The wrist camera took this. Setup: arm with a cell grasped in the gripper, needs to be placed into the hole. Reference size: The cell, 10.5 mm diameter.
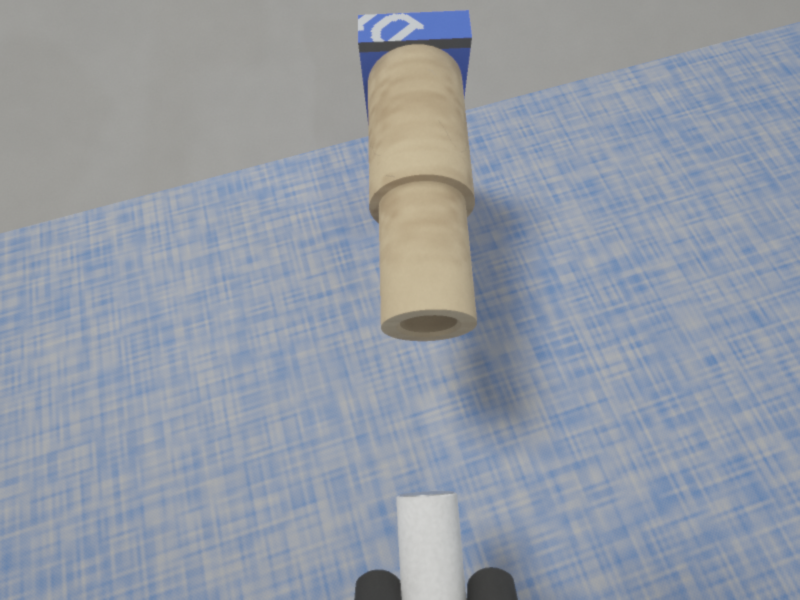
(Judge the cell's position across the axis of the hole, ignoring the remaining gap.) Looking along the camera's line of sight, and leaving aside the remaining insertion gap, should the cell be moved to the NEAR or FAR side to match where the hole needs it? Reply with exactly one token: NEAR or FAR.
NEAR

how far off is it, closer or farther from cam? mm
farther, 3 mm

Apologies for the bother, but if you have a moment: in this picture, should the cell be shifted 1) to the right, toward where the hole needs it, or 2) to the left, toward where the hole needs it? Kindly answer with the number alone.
1

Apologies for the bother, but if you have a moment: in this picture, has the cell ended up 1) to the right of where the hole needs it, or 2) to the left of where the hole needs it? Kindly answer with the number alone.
2

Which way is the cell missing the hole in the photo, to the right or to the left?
It's missing it to the left.

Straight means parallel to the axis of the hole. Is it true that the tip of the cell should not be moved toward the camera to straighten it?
Yes

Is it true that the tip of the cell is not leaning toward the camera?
No
